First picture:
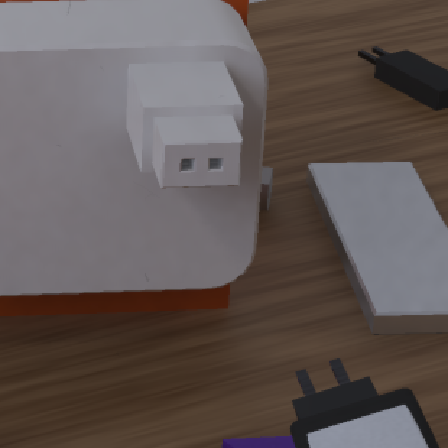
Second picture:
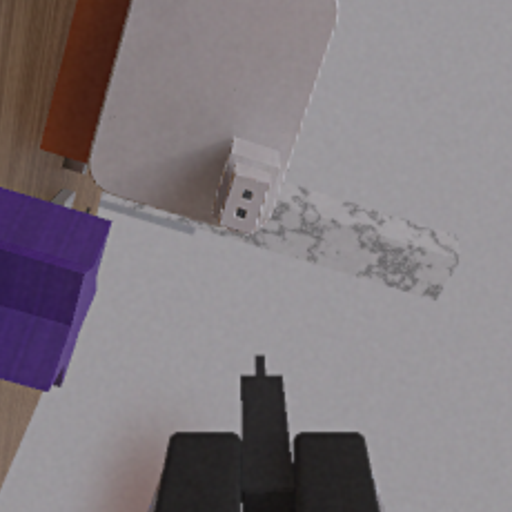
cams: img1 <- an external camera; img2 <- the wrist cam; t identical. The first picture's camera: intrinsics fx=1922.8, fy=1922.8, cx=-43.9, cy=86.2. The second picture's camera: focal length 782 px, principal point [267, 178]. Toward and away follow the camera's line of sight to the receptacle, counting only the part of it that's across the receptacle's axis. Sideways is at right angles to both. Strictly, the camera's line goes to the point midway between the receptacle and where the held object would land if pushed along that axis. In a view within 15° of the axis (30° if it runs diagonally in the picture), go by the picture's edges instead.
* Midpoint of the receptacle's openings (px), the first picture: [201, 165]
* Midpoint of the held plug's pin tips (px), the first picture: [318, 369]
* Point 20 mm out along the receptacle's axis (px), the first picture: [222, 218]
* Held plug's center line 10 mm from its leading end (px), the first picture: [335, 406]
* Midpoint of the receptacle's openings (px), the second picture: [243, 204]
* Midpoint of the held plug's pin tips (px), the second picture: [259, 374]
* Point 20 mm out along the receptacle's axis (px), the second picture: [241, 230]
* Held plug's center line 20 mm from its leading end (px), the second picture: [264, 450]
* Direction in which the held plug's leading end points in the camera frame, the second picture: [-0.04, -0.28, 0.96]
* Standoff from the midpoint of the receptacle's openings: 76 mm
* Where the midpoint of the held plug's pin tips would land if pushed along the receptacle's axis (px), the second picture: [262, 222]
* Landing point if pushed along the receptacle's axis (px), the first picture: [220, 134]
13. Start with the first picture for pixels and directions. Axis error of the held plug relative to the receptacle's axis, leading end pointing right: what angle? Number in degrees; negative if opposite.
-1
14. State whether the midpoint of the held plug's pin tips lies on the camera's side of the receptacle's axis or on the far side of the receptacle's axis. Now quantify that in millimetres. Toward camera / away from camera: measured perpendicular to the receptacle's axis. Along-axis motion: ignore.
4 mm to the camera's side
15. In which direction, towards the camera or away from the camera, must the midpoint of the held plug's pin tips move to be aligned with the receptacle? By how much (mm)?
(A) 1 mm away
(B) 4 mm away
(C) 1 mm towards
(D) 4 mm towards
B
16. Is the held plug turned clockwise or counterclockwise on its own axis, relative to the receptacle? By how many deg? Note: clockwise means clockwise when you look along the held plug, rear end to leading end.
18° counterclockwise
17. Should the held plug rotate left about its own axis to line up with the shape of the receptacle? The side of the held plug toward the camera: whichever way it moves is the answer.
No
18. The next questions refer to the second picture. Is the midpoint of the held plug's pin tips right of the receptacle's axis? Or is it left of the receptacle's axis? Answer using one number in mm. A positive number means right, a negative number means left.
5
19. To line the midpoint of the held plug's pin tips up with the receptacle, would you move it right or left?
Left
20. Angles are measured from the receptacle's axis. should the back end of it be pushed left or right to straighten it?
left
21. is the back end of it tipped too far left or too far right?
right
